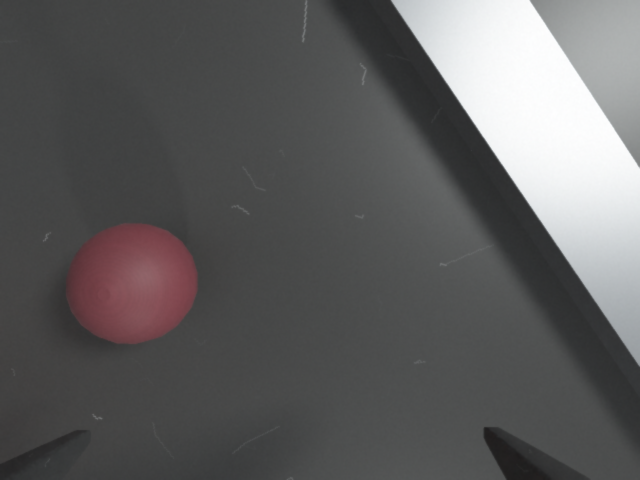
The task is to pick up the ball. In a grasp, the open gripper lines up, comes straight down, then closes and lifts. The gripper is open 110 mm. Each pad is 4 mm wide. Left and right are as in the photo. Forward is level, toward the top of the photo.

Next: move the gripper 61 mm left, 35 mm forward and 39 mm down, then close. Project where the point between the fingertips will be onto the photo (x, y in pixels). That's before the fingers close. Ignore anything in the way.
[129, 286]

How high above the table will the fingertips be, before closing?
27 mm

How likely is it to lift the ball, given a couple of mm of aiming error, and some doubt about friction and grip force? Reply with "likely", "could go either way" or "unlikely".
likely
